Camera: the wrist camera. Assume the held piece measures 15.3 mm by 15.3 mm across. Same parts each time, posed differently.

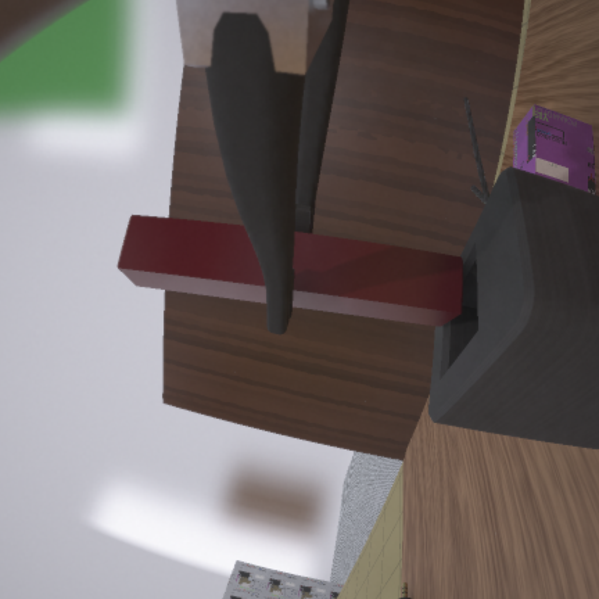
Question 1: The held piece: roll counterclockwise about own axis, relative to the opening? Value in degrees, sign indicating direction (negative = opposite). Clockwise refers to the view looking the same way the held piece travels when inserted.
-18.0

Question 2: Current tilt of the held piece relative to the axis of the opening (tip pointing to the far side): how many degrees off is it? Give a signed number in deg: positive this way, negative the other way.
+5.4

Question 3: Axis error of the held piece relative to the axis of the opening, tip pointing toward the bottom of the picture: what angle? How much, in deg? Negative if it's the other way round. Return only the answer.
-4.0

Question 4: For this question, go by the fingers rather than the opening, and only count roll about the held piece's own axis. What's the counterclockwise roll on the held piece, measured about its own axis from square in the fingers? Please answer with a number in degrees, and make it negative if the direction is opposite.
-17.9
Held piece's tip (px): [453, 293]

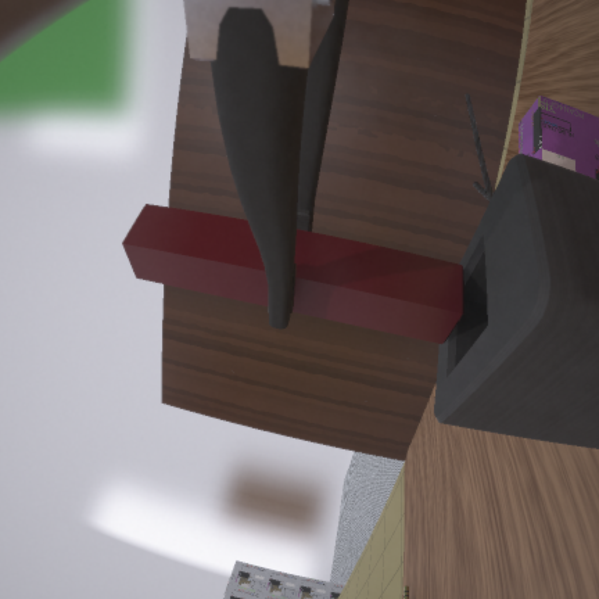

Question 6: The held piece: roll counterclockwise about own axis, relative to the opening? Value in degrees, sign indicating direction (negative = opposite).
0.0

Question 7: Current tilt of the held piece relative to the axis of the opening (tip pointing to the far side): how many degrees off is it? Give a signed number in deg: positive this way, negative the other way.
0.0

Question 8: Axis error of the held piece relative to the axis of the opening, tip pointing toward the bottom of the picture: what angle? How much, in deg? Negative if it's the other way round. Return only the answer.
0.0

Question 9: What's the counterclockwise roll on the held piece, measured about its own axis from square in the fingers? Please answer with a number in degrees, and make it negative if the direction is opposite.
0.0
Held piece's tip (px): [455, 305]
